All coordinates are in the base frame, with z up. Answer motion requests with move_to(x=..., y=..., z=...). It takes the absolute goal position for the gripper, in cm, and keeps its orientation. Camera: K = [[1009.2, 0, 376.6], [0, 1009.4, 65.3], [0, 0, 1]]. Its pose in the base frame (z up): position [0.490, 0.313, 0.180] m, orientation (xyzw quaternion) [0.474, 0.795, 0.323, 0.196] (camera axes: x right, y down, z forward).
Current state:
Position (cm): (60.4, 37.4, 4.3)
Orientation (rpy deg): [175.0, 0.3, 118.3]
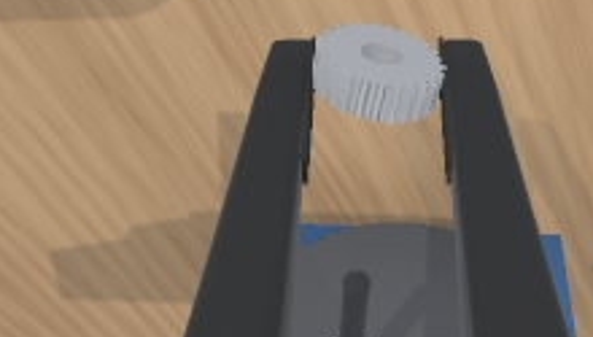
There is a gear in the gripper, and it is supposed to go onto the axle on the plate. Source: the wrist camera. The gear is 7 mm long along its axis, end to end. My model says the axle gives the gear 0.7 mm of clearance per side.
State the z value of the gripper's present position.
4.3 cm

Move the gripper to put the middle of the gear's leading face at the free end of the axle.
move_to(x=65.5, y=39.7, z=4.7)
